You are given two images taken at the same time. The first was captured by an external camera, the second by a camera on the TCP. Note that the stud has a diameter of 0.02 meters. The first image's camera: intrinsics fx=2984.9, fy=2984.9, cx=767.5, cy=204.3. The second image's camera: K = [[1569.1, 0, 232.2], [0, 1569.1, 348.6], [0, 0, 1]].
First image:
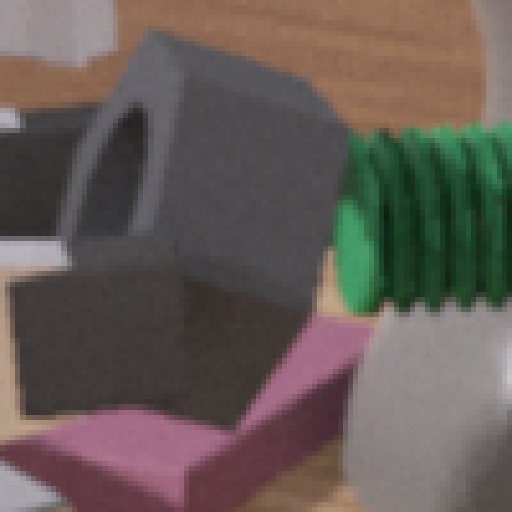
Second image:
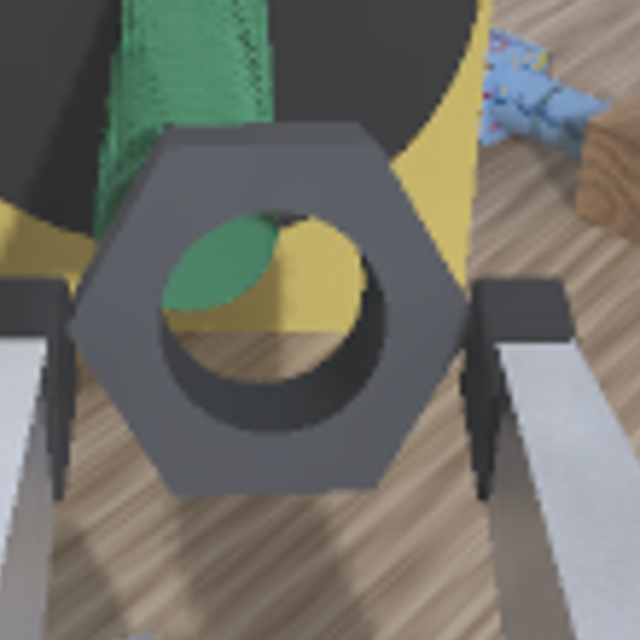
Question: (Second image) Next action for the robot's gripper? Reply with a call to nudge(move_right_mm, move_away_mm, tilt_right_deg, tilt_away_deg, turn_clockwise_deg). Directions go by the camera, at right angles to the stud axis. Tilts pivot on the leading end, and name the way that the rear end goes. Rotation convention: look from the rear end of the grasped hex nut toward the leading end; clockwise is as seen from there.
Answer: nudge(-7.8, -0.1, -2, 21, 0)
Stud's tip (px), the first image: x=346, y=224
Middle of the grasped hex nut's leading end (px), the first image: x=272, y=253
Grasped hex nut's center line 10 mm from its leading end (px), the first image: x=176, y=225
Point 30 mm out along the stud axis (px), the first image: x=43, y=239
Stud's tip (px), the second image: x=185, y=237
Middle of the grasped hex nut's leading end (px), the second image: x=261, y=284
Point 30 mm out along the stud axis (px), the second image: x=178, y=413
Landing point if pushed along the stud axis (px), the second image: x=259, y=238
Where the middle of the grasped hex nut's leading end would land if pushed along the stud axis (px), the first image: x=362, y=248

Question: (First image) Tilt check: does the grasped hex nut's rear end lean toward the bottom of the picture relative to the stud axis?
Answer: No

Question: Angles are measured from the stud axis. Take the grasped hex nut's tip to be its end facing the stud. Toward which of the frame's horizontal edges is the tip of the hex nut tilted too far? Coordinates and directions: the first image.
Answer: Toward the bottom edge
